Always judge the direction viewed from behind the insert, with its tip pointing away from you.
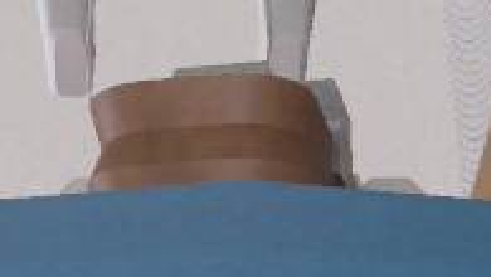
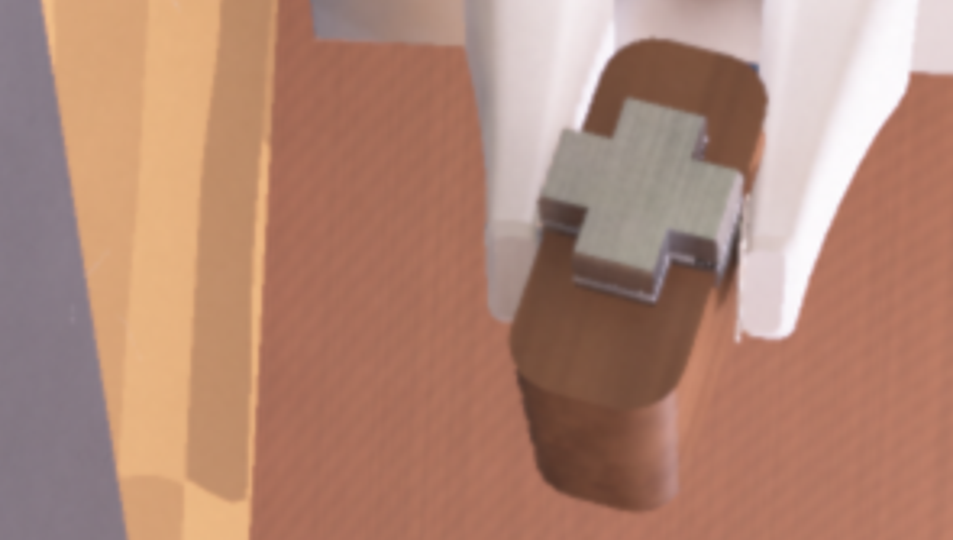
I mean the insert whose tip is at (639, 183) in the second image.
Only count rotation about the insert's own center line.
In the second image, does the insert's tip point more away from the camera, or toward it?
Toward
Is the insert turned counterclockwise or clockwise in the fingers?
Counterclockwise
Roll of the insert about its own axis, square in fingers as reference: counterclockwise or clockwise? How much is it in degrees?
12° counterclockwise
